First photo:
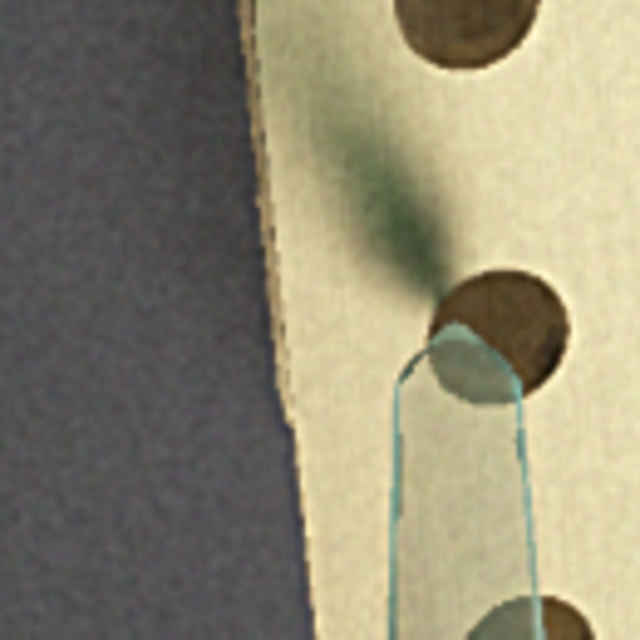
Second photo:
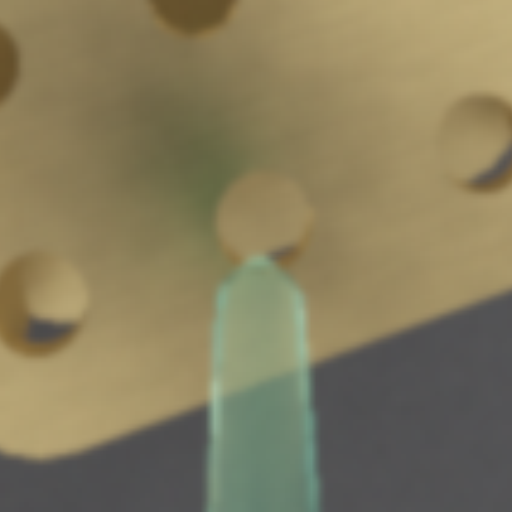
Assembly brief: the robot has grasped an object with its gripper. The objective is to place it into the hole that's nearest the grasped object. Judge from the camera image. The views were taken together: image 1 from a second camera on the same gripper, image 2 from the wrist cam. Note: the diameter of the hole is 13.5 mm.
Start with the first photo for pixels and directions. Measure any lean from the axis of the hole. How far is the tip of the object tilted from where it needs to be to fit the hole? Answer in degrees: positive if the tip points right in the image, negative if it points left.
+7°
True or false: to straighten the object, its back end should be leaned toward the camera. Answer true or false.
false
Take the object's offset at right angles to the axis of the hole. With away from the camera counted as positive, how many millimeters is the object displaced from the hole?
-3.0 mm
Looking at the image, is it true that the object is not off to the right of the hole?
Yes
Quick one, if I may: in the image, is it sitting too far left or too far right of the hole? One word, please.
left
